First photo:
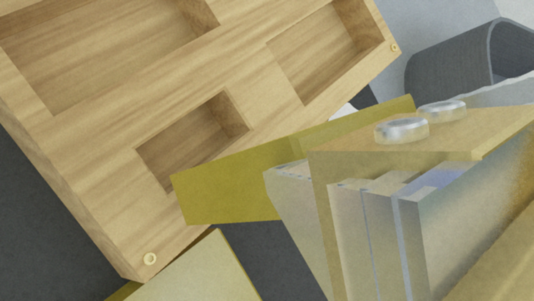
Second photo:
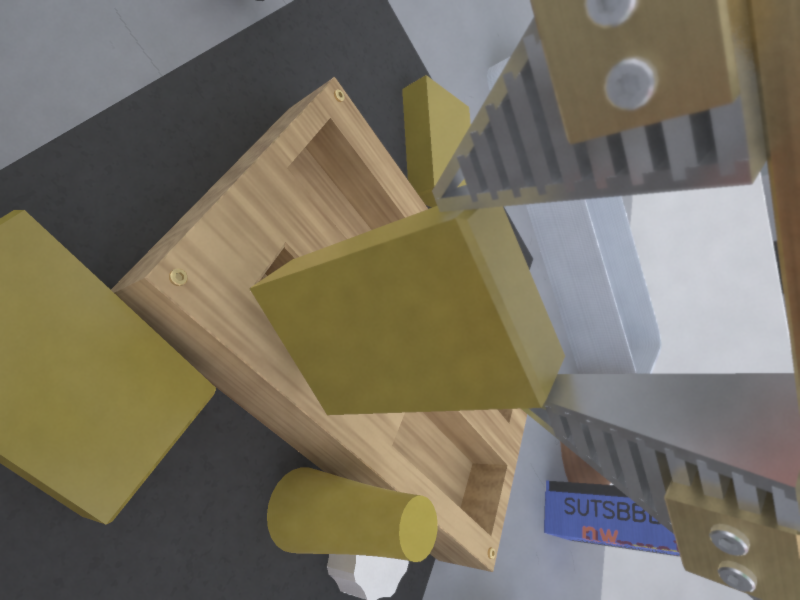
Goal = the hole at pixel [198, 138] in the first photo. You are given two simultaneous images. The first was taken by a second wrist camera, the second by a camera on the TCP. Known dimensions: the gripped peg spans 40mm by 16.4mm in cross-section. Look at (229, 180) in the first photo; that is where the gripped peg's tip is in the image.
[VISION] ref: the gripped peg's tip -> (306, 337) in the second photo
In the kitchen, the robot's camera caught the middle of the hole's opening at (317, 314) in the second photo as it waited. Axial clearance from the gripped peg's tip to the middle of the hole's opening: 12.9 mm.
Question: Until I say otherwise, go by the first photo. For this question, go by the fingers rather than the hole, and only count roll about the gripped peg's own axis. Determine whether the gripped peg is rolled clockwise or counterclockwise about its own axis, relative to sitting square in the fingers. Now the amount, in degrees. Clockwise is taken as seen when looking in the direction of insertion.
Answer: 0°
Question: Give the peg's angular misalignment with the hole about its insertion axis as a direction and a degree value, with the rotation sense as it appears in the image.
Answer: clockwise 17 deg
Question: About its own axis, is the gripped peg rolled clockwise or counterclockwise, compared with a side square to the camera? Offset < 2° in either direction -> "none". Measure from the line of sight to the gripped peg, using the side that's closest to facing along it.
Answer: counterclockwise
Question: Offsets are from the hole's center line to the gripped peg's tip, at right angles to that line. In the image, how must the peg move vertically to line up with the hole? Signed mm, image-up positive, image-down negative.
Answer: +17 mm
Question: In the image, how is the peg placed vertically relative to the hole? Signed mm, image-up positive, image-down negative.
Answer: -17 mm
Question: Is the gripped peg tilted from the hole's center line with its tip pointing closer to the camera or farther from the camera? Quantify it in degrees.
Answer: 0°
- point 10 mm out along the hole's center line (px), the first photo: (210, 132)
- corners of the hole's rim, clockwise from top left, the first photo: (135, 148), (224, 88), (251, 129), (168, 194)
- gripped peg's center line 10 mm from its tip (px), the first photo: (244, 176)
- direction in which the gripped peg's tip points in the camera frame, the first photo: [-0.55, 0.17, 0.81]
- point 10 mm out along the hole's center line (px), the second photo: (338, 309)
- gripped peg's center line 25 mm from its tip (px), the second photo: (372, 325)
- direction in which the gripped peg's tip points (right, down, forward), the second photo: [-0.75, 0.17, 0.64]
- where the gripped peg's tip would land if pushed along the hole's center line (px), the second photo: (278, 343)
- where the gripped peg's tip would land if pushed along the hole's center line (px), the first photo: (212, 184)
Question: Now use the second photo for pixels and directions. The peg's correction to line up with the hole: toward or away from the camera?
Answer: Away
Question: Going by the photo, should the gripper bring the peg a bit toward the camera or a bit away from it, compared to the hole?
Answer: A bit away from the camera, 16 mm.
